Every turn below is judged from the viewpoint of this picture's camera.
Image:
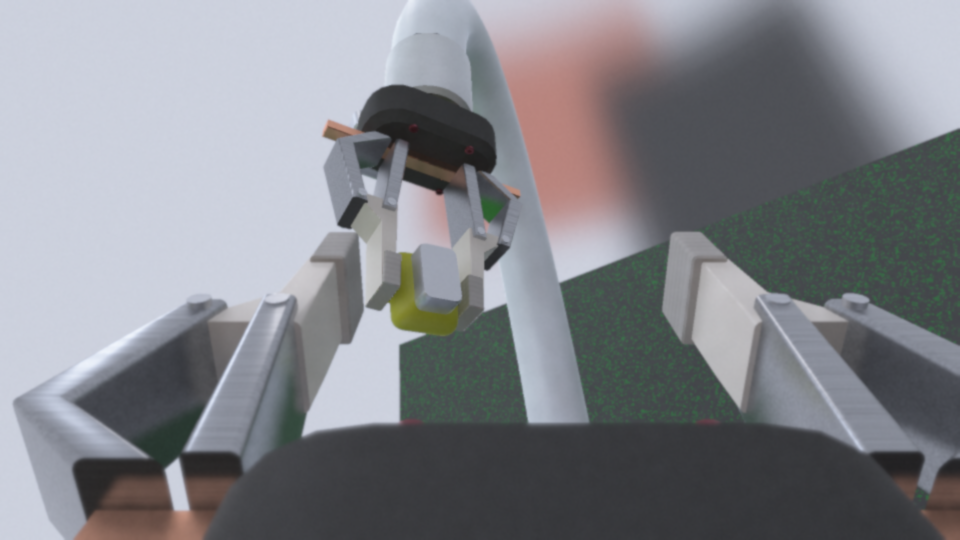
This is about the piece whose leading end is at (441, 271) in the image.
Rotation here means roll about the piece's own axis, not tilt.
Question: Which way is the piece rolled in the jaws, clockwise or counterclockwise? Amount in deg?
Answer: Counterclockwise, 6 deg
